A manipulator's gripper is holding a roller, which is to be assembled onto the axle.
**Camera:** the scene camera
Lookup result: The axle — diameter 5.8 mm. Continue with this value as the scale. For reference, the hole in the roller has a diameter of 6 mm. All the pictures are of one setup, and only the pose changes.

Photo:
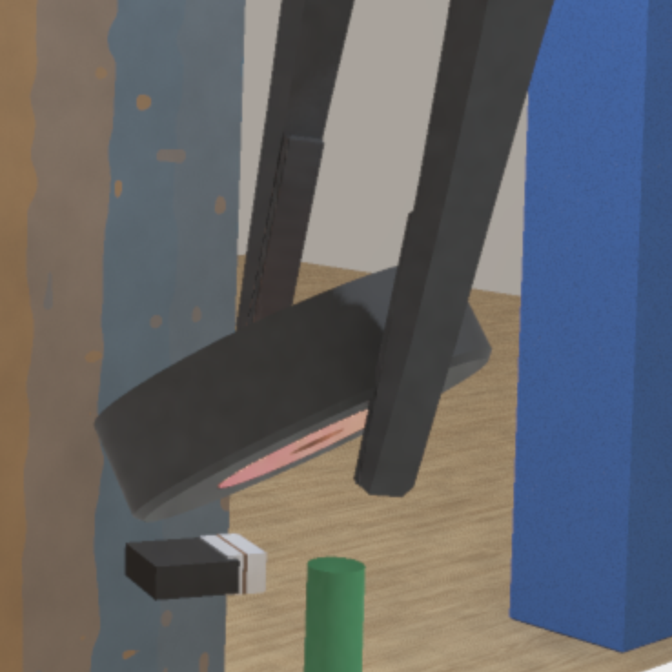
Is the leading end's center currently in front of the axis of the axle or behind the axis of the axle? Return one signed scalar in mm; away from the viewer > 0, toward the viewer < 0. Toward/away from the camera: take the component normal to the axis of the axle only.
-2
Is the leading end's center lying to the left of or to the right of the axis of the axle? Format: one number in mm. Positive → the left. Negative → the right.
2
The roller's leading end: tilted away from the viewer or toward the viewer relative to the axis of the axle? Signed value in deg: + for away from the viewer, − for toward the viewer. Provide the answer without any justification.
-17
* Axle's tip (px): (336, 564)
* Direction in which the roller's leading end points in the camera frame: [0.41, 0.87, -0.27]
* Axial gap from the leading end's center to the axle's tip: 13 mm

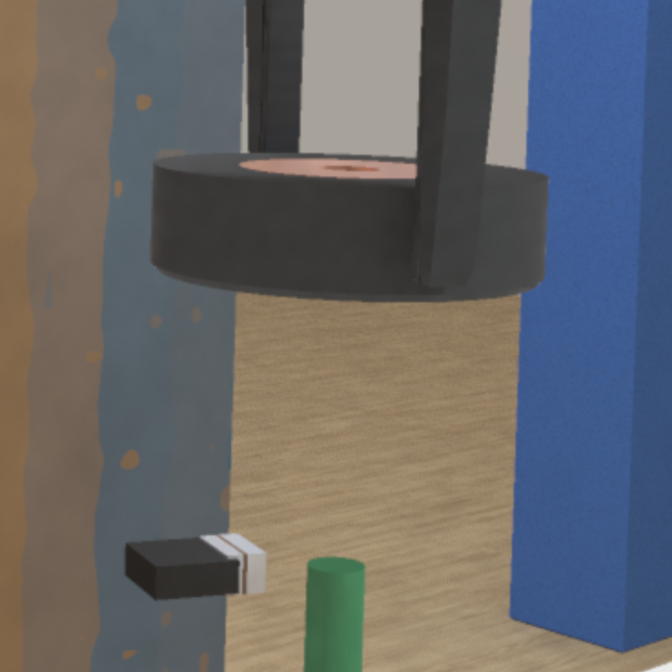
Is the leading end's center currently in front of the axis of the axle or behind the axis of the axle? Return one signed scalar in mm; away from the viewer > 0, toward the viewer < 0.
0
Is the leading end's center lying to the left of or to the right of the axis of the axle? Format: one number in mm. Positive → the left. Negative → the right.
0
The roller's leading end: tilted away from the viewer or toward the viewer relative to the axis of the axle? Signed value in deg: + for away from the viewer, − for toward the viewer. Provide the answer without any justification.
0
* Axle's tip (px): (336, 564)
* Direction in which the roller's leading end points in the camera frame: [-0.03, 1.00, 0.04]
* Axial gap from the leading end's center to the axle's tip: 29 mm

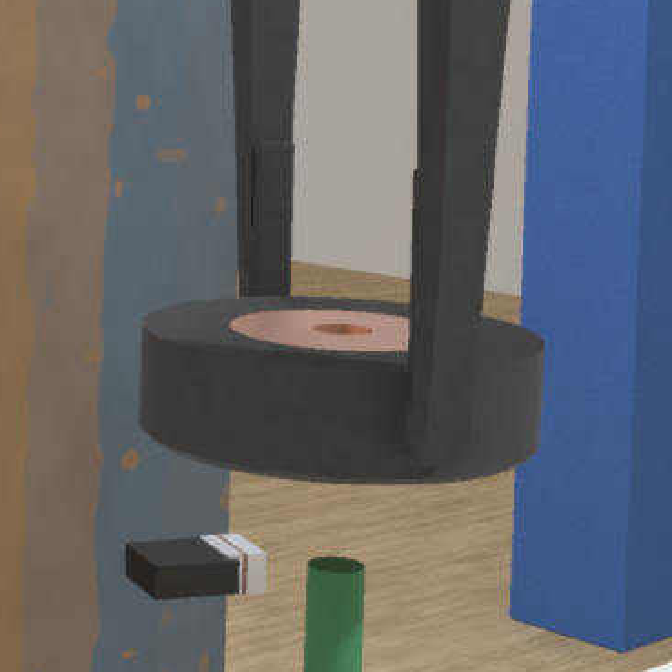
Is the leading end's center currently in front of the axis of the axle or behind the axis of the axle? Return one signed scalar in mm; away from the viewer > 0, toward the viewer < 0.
-4
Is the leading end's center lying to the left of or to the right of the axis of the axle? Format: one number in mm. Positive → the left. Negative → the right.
0
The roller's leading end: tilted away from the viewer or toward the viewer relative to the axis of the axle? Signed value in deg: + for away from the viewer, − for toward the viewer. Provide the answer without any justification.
1
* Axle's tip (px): (336, 564)
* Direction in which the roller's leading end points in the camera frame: [-0.04, 1.00, 0.05]
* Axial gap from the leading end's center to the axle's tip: 14 mm

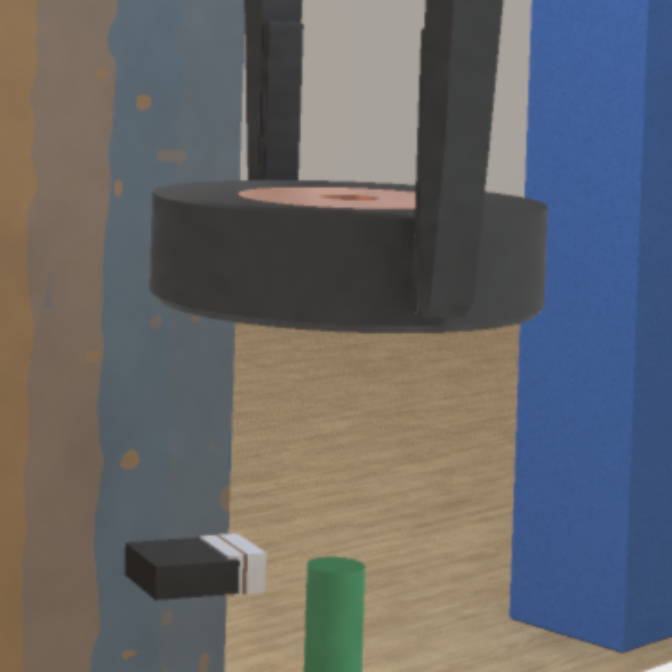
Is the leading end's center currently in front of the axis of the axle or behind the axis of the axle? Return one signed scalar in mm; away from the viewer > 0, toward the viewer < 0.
0
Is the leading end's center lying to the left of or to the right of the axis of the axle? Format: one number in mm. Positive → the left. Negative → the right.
0
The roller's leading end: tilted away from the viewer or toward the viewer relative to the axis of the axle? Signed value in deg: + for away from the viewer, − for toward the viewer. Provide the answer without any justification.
0
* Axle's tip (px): (336, 564)
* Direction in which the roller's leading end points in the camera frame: [-0.03, 1.00, 0.03]
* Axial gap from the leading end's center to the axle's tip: 26 mm

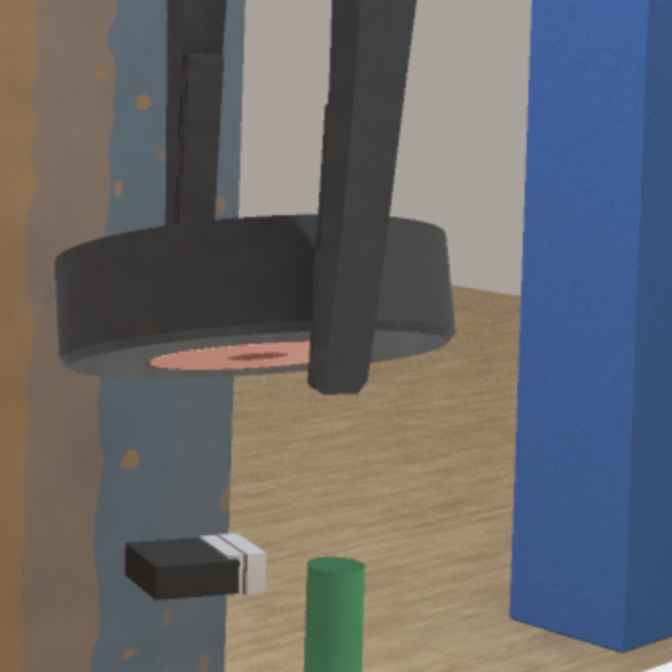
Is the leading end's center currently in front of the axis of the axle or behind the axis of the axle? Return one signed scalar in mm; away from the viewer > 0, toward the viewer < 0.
-3
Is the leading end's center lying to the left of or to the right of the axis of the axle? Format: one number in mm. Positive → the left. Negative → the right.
8
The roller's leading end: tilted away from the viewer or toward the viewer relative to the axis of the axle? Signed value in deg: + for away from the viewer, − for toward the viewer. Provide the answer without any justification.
-16
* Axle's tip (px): (336, 564)
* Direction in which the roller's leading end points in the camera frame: [0.06, 0.97, -0.25]
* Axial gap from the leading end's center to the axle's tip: 21 mm

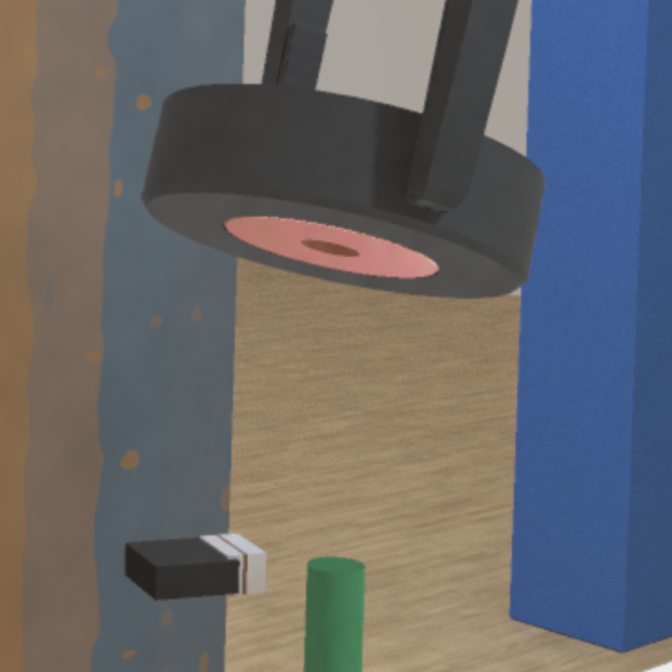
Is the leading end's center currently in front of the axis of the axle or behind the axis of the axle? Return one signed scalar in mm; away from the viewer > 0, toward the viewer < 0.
0
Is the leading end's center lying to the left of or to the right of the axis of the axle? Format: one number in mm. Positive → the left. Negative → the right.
2
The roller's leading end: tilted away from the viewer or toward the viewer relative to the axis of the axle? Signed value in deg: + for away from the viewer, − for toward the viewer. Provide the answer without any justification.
-18
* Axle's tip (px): (336, 564)
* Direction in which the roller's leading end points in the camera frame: [-0.22, 0.94, -0.25]
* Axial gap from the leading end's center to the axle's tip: 32 mm

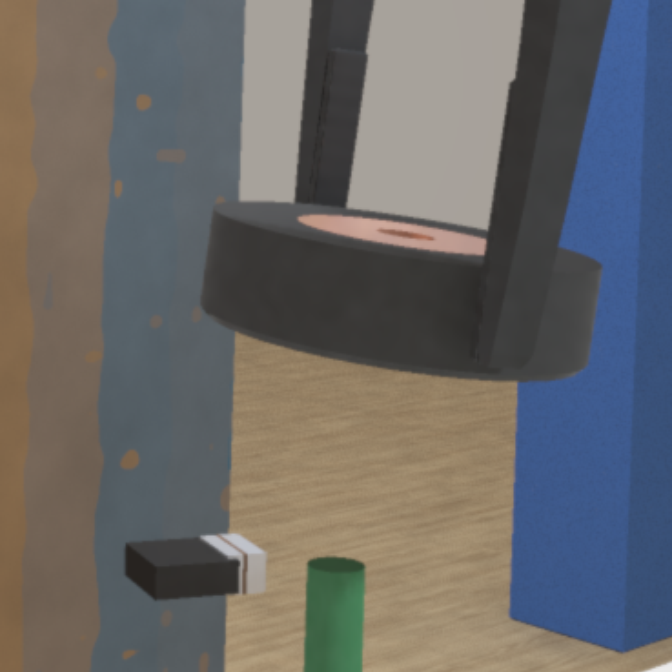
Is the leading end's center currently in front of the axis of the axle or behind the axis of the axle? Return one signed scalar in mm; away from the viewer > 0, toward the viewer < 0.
2
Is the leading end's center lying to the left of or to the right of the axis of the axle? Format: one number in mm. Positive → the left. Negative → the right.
-5
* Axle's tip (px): (336, 564)
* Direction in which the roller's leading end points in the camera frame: [-0.14, 0.99, 0.04]
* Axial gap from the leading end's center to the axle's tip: 23 mm

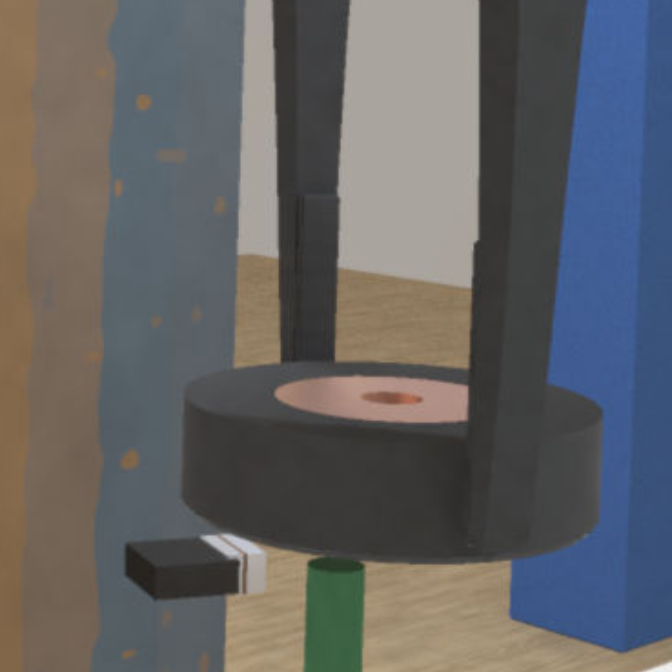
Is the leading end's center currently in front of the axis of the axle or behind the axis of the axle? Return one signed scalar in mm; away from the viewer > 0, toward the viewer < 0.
-11
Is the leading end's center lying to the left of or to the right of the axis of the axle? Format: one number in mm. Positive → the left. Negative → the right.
-5
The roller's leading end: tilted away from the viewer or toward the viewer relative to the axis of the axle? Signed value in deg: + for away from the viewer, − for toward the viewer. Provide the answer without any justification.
0
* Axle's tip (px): (336, 564)
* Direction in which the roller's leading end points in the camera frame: [-0.03, 1.00, 0.03]
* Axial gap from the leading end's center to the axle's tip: 9 mm
